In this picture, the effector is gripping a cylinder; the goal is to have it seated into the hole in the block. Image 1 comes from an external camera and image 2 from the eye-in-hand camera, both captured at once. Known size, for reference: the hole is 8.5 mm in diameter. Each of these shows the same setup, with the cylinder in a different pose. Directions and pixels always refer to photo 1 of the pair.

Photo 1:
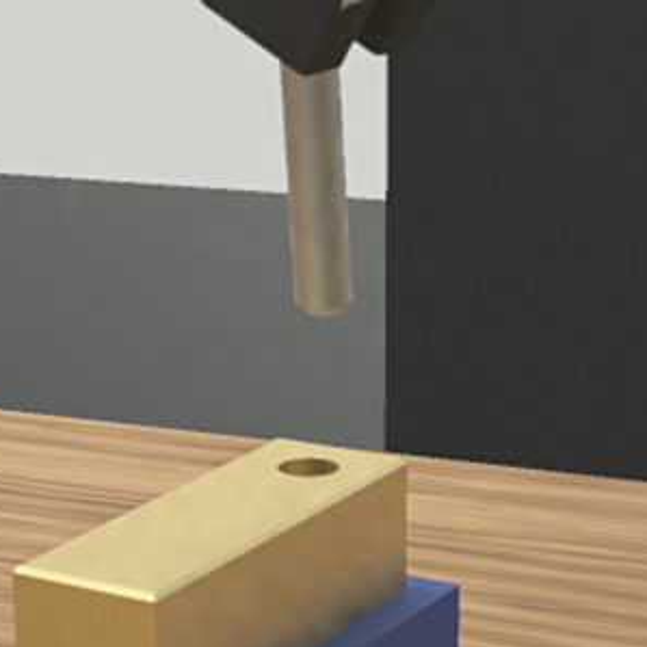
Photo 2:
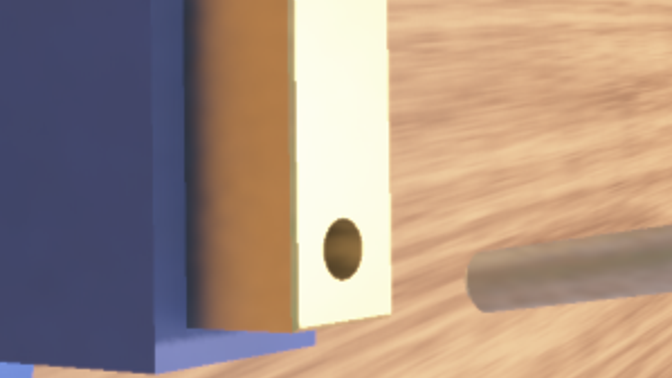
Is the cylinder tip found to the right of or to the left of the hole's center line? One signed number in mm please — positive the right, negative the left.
2.2
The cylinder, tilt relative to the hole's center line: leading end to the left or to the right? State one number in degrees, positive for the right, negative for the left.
3
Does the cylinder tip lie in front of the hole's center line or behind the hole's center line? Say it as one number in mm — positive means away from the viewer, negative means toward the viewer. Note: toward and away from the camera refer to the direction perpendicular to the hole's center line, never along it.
3.5

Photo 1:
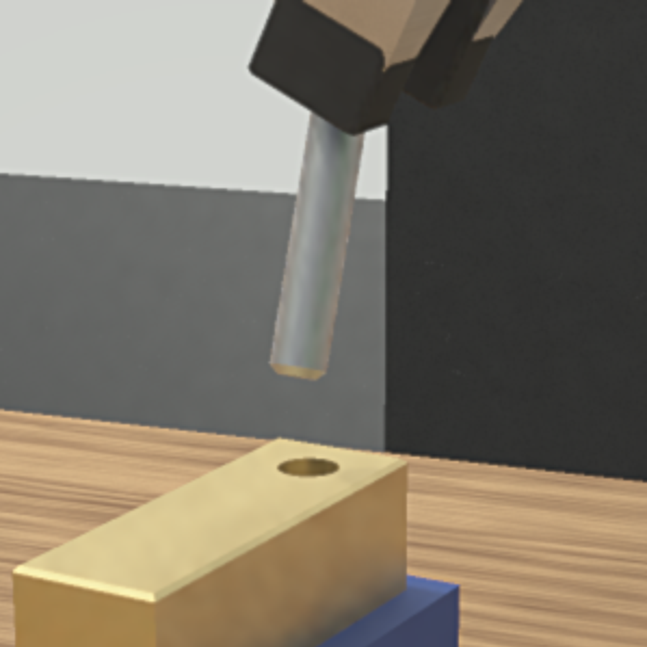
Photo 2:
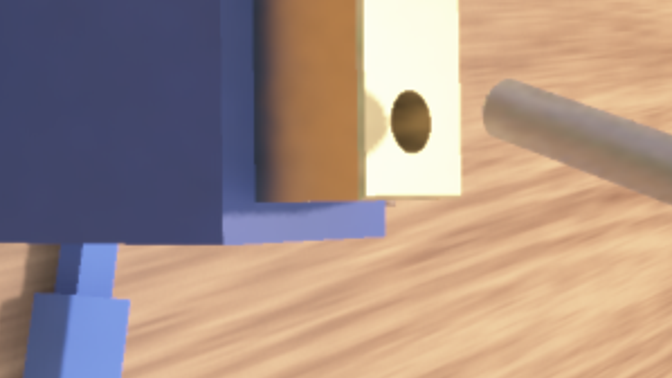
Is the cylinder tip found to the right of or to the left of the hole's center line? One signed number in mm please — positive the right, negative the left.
-1.5
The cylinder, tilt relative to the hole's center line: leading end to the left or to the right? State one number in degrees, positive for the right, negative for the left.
-10
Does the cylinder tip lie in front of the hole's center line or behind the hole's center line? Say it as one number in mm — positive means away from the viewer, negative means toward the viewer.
-0.9
